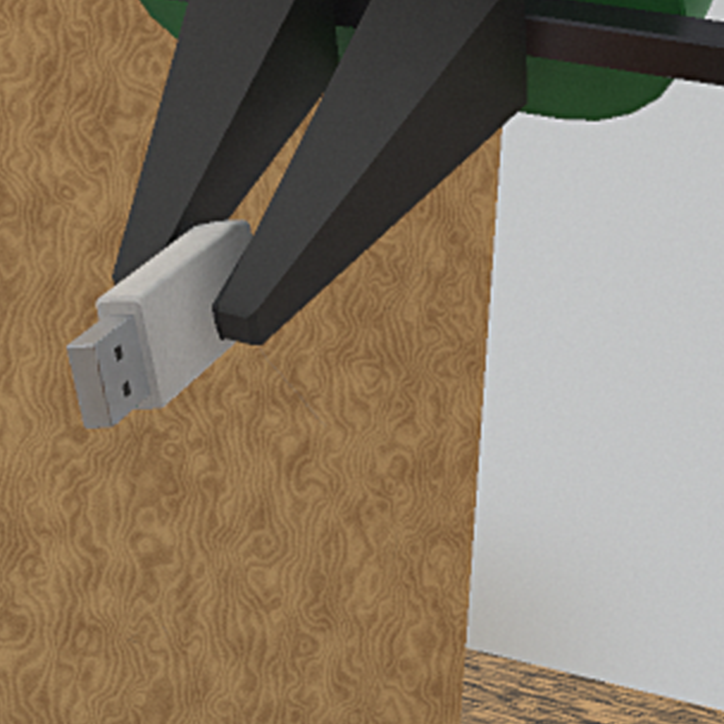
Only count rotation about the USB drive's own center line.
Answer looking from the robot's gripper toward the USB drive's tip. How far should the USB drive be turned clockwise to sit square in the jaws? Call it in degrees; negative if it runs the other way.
-15

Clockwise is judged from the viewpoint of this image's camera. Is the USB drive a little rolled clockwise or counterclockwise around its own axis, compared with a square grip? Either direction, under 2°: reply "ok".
Counterclockwise

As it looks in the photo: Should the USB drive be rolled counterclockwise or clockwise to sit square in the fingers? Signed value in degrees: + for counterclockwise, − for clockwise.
-15

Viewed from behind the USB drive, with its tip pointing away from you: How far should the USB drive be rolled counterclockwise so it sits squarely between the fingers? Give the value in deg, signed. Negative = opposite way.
15
